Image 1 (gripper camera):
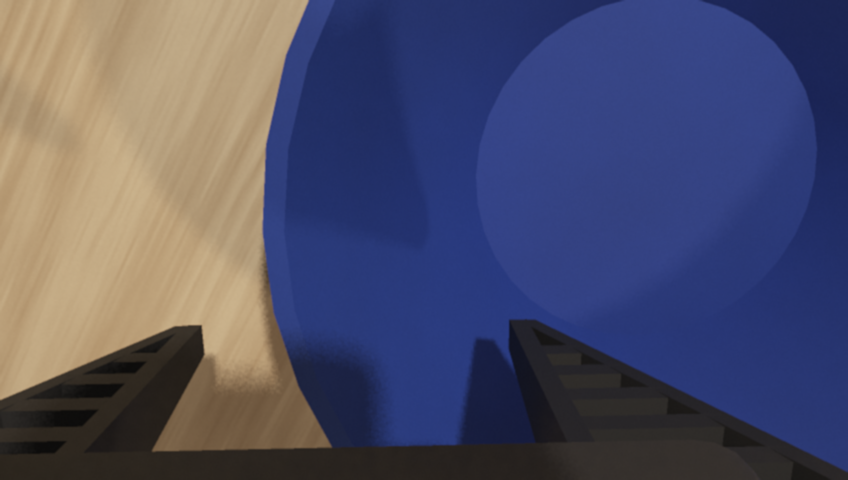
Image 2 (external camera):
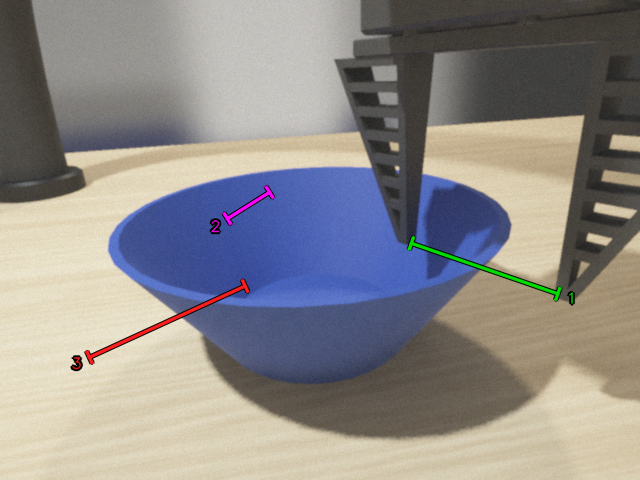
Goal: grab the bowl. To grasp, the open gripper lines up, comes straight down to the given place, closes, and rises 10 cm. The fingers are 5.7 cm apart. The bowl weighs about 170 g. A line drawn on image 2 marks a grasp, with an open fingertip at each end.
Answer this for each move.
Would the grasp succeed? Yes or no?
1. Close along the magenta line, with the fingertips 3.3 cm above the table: No
